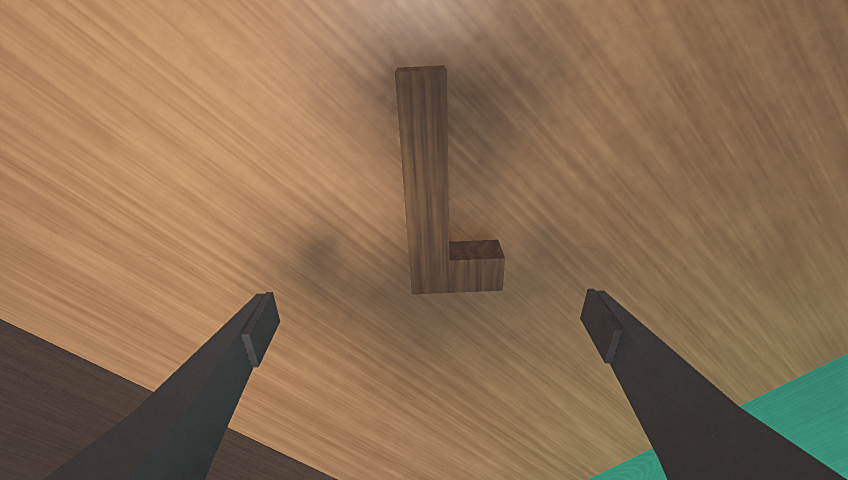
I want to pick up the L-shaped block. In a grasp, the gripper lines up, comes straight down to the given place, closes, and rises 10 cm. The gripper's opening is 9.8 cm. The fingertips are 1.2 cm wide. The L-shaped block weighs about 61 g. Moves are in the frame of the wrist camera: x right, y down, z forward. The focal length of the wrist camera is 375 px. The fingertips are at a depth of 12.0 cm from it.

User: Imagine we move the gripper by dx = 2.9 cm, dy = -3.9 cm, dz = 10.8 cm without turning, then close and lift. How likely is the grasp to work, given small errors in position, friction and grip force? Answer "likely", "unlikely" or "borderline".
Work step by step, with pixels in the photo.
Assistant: Open fingertips: (395, 210) and (556, 208)
Their height above the table: 1.4 cm
Way in: clear.
The fingers overlap it by 0.9 cm from their tips.
Width at the pads: 2.4 cm
Once gripped, the pads press on it head-on.
Weight: about 61 g
Center of mass: (437, 208), 0.6 cm horizontally from the middle of where it's gripped
The pads can hold that.
Answer: likely
